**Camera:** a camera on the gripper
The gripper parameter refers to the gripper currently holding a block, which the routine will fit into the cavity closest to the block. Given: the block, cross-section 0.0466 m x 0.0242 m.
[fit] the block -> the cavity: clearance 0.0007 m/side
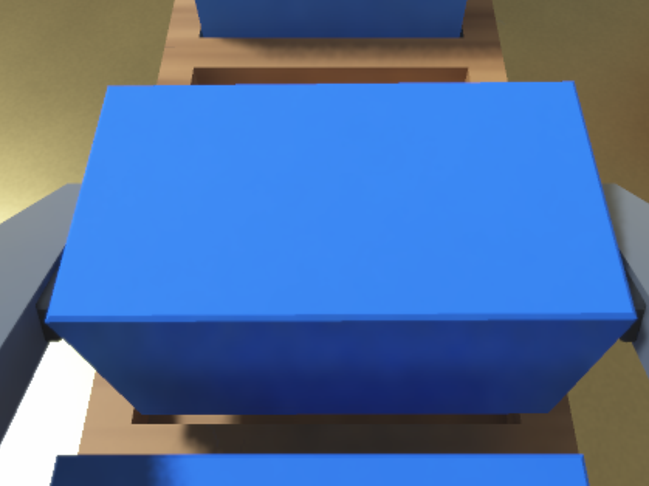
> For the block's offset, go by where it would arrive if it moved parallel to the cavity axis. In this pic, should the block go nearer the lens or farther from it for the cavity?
Farther
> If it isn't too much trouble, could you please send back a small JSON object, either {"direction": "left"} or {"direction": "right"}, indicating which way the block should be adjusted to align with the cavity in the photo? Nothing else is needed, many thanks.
{"direction": "left"}
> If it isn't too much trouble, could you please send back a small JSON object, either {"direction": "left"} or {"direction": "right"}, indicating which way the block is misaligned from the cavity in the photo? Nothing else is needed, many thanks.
{"direction": "right"}
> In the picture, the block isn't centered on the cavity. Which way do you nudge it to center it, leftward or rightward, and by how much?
Leftward, 2.2 mm
